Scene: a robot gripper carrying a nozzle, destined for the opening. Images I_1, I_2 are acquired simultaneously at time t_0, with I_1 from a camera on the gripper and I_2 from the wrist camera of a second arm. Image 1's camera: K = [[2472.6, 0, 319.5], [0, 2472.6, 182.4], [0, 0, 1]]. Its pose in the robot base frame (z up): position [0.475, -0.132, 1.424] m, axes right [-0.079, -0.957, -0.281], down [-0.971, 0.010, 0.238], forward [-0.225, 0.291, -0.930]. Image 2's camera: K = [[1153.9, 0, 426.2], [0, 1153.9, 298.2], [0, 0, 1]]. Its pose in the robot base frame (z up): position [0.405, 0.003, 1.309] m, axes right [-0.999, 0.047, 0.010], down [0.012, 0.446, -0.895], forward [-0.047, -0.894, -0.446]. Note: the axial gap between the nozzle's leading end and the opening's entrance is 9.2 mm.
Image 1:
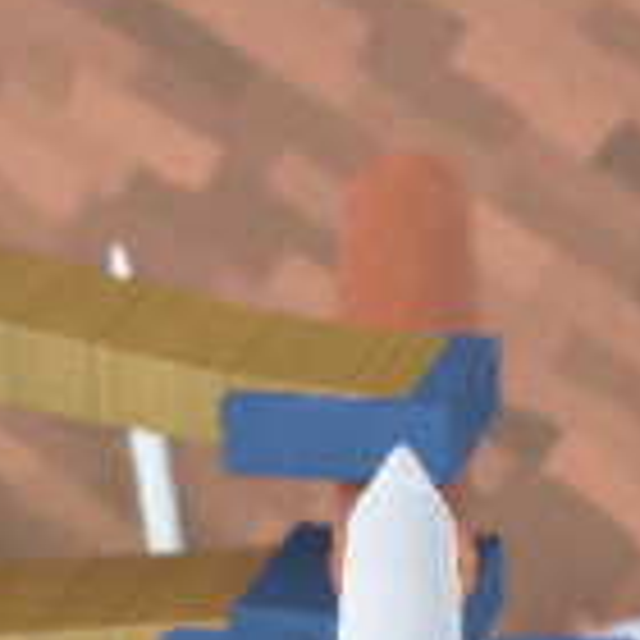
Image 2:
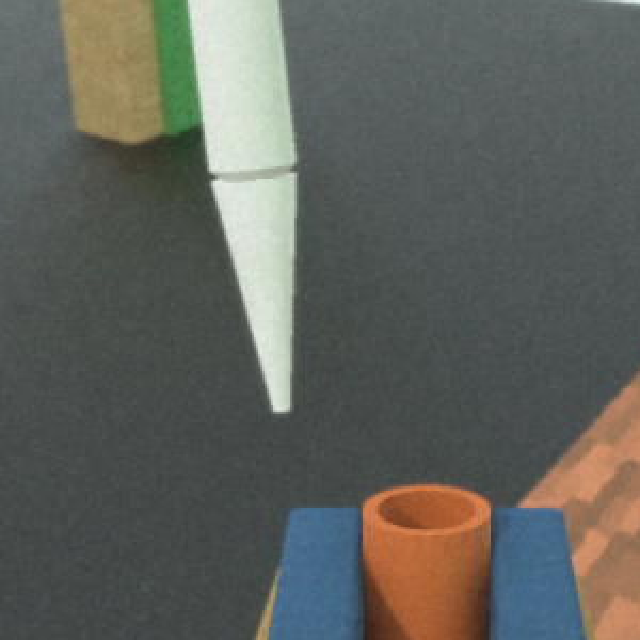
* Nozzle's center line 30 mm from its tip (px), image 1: (400, 575)
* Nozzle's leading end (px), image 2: (281, 409)
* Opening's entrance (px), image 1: (403, 566)

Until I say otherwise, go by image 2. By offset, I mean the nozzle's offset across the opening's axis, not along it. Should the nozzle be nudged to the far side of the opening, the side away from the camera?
No

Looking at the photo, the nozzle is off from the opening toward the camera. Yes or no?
No
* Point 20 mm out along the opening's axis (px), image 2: (426, 289)
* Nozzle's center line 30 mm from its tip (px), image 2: (240, 61)
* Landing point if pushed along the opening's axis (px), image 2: (284, 508)

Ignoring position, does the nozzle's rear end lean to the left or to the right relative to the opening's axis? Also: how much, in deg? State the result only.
Left, 5 degrees

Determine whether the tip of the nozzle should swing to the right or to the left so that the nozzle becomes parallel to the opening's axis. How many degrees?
Left, 5 degrees
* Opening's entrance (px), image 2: (426, 509)
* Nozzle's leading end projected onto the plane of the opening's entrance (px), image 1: (403, 415)
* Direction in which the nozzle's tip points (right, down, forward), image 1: [0.04, -0.14, 0.99]
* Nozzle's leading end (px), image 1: (402, 454)

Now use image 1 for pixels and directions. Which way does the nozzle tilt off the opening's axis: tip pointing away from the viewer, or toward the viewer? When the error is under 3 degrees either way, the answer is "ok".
Away

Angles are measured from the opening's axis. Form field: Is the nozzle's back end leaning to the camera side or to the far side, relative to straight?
The back end leans 5° to the camera side.
